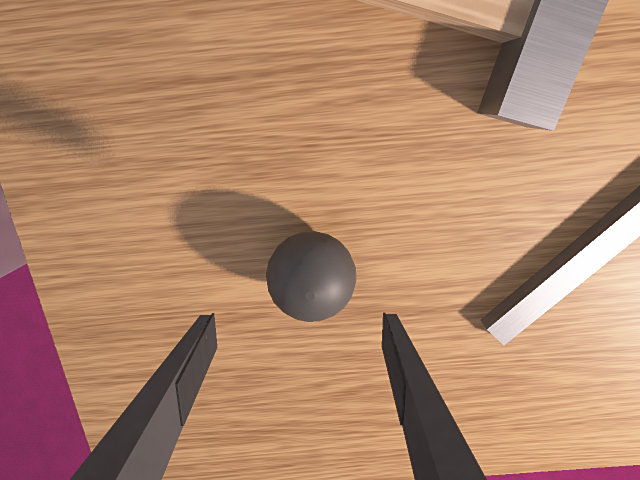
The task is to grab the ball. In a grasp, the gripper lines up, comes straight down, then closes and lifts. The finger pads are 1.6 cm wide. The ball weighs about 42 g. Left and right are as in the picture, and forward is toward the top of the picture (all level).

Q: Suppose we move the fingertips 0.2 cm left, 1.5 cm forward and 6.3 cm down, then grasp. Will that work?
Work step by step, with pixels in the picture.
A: Open fingertips: [238, 244] and [363, 243]
Their height above the table: 3.6 cm
Way in: clear.
The fingers overlap it by 1.0 cm from their tips.
They meet a corner or a slope.
That's too steep for friction to hold.
Answer: No.

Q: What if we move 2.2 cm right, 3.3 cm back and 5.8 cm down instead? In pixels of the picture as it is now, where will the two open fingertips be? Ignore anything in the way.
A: [285, 328] and [404, 327]

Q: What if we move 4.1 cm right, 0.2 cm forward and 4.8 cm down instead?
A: [319, 278] and [450, 277]

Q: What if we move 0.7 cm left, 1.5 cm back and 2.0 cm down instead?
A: [214, 336] and [359, 335]

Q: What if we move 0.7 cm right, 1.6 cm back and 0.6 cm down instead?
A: [239, 355] and [395, 354]

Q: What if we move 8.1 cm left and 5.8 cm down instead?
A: [90, 273] and [214, 272]

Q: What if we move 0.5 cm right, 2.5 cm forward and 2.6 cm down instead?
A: [238, 249] and [388, 248]

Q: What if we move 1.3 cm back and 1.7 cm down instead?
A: [227, 336] and [375, 335]

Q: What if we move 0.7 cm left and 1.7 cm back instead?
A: [202, 366] and [363, 366]
